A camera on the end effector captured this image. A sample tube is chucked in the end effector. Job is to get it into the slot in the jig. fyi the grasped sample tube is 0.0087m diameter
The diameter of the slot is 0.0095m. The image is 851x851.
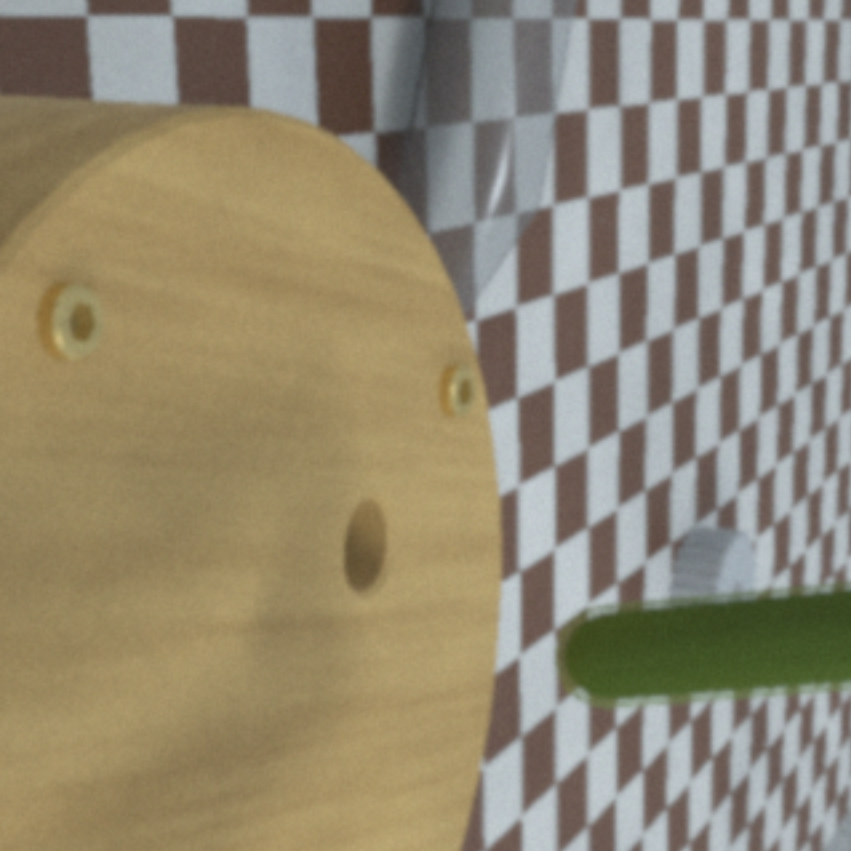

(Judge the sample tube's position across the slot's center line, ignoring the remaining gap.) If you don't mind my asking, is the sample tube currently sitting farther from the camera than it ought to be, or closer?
closer
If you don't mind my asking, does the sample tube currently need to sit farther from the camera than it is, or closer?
farther
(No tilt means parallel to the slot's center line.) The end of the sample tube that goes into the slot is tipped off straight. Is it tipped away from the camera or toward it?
away
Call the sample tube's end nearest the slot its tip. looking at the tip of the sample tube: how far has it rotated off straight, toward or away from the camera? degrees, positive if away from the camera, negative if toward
+4°
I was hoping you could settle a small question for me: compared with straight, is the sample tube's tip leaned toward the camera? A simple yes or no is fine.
No
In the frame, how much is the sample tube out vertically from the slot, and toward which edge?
8.2 mm, toward the bottom edge
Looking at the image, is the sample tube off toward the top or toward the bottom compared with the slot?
It's off toward the bottom of the image.
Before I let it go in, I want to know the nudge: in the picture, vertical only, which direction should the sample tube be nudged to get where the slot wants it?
Up
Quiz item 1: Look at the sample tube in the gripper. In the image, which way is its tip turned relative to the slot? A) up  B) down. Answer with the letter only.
B
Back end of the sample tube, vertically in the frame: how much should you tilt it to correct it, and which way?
11°, down
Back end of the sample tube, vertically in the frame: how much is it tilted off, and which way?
11°, up
